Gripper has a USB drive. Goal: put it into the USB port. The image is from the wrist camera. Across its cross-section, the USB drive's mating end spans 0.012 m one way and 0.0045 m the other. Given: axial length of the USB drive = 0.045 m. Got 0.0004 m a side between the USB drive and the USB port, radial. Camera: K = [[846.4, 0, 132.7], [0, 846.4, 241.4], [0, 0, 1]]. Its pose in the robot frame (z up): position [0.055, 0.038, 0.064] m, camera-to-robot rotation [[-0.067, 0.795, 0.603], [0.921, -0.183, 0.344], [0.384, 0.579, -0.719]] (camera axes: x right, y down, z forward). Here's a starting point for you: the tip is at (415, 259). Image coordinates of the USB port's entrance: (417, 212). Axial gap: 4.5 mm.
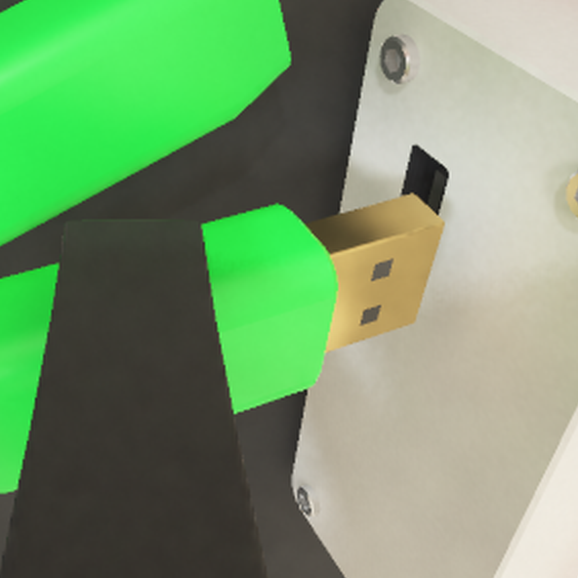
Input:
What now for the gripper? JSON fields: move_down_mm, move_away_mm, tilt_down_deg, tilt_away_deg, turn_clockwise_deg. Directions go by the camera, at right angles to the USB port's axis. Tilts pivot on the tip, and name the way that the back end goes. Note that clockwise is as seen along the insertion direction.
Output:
{"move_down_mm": -4.1, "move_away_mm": 4.0, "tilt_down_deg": 0, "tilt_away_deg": 0, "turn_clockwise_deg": -1}

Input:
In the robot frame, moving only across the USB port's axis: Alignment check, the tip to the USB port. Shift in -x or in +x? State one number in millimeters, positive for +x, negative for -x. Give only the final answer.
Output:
0

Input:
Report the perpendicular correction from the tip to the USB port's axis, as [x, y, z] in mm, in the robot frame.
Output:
[0.1, 0.0, -5.7]

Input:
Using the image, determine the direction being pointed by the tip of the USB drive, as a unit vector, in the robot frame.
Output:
[-0.08, 1.00, 0.00]

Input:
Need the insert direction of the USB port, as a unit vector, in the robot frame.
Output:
[-0.08, 1.00, 0.00]
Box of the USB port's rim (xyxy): [388, 141, 450, 280]
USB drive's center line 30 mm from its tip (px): (97, 357)
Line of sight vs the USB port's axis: 55°
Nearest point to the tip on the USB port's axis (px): (377, 224)
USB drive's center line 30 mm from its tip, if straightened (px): (97, 357)
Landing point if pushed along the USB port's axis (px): (456, 246)
